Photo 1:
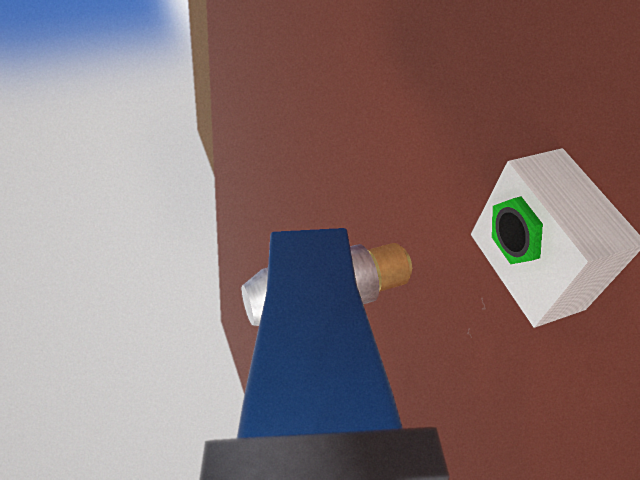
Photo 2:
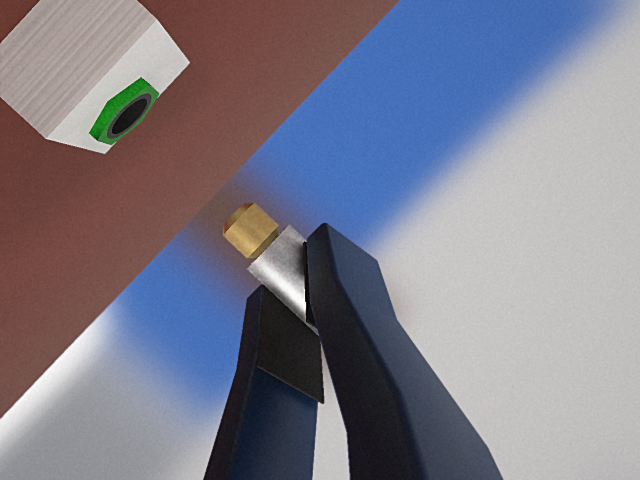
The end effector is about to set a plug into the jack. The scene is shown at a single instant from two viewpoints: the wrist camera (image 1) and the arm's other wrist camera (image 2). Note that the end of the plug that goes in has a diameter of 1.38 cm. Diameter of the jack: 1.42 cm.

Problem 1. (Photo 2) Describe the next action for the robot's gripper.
It's lined up and straight, so slide it straight in.
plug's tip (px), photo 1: (404, 262)
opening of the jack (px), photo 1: (511, 232)
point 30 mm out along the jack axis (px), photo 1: (437, 253)
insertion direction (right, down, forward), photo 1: [0.92, -0.24, 0.30]
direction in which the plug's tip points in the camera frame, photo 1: [0.93, -0.23, 0.30]
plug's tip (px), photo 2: (234, 214)
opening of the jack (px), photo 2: (129, 116)
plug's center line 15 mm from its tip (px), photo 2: (270, 248)
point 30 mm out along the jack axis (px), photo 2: (204, 186)
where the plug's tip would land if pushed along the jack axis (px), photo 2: (129, 116)
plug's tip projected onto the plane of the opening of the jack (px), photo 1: (511, 231)
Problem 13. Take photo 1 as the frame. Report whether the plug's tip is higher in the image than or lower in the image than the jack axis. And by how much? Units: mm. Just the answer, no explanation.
0 mm
